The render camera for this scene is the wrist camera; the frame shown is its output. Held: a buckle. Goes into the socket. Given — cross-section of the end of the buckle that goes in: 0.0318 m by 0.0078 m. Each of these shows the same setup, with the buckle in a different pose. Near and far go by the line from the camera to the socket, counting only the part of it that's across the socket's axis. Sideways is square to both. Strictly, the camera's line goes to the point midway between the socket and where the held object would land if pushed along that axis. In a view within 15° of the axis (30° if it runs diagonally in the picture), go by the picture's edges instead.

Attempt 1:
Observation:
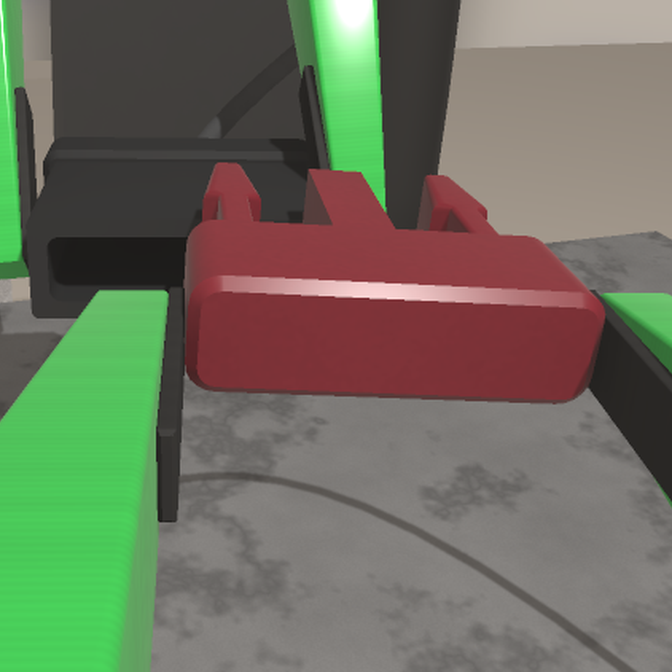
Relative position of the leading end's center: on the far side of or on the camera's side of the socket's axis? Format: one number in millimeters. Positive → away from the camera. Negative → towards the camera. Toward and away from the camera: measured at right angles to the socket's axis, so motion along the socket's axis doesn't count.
-6
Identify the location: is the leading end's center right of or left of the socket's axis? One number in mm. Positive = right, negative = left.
20
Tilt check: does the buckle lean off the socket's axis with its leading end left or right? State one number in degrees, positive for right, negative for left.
-1
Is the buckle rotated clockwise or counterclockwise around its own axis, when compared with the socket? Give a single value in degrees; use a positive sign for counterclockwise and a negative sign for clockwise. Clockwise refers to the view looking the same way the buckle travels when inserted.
-3

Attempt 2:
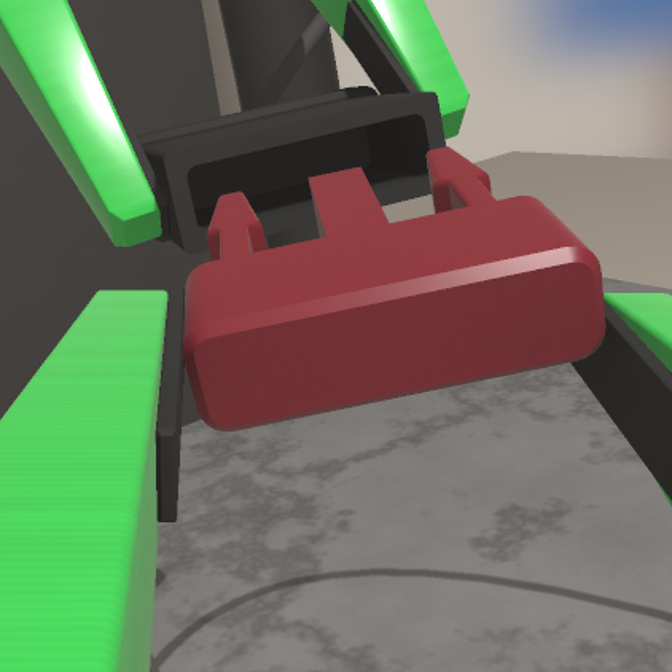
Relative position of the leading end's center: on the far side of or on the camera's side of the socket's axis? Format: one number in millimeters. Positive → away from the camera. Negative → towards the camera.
1
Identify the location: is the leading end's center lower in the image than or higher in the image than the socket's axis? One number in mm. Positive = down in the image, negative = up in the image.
3
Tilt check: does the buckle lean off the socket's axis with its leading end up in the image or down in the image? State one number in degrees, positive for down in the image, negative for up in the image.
-15
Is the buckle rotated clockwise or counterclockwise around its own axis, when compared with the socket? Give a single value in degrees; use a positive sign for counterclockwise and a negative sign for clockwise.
1

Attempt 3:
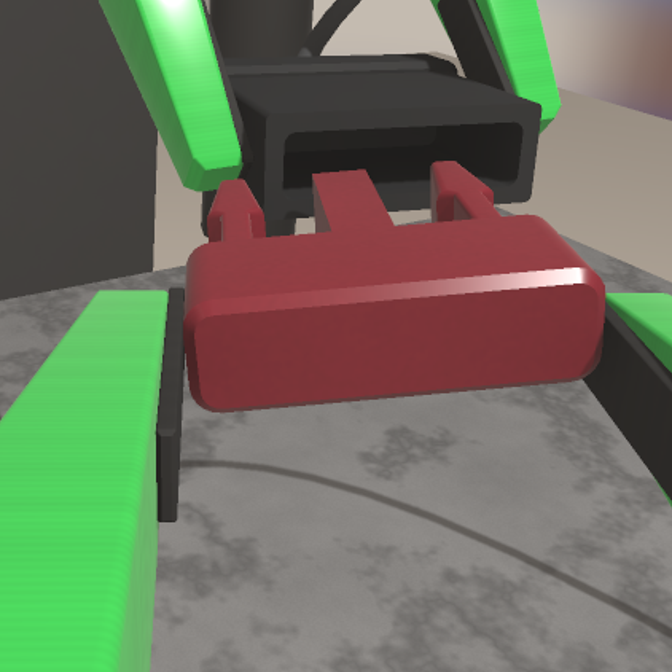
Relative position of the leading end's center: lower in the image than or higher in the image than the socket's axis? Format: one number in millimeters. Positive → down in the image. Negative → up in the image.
3
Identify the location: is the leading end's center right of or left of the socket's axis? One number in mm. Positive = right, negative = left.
-10
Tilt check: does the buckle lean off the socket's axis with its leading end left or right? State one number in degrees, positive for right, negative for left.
14
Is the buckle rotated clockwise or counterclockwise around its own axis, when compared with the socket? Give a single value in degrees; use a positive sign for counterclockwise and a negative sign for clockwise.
6

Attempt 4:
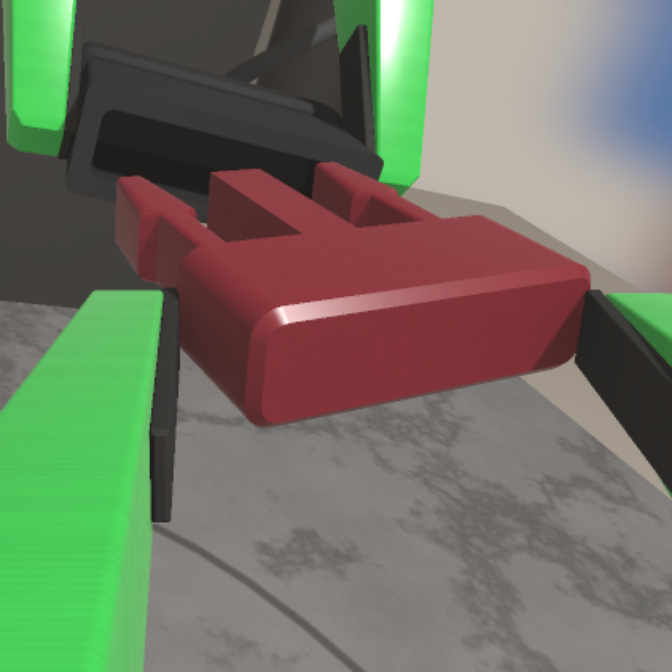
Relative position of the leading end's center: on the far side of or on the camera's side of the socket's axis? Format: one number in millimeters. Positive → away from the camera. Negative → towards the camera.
2
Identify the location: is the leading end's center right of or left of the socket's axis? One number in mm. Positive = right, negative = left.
-1
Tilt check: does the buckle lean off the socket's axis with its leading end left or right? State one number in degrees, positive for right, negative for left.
-13
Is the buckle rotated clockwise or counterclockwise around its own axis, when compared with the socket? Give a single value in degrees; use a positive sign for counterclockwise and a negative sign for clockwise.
13
